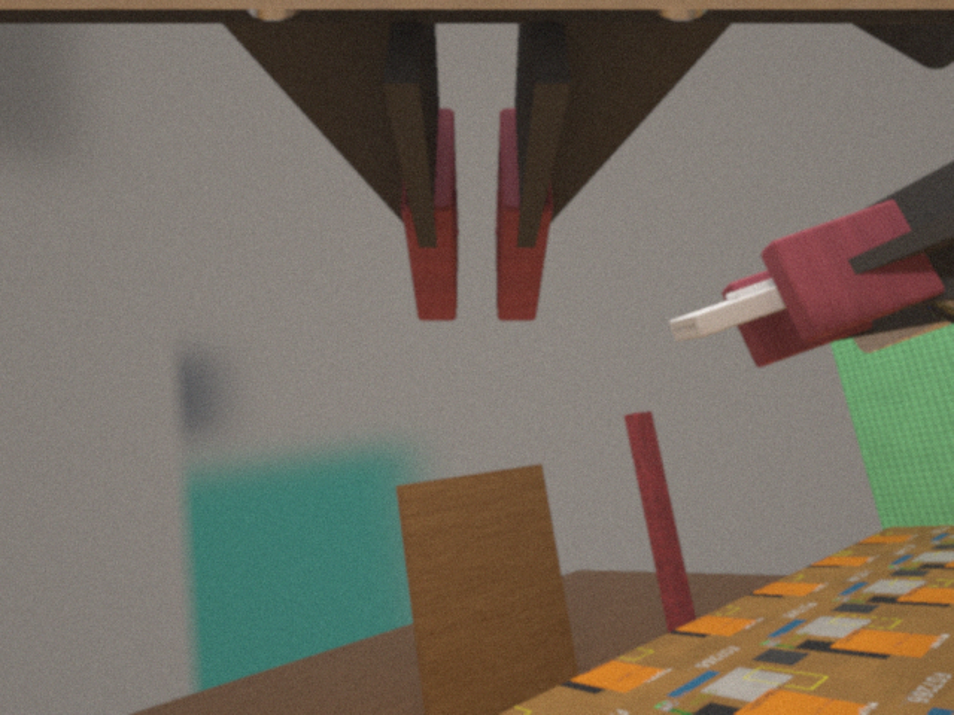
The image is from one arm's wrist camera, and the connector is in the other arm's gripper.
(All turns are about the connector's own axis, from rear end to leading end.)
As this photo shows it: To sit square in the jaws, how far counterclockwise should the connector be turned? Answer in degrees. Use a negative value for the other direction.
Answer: +13
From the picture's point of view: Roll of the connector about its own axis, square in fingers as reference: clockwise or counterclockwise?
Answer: Clockwise
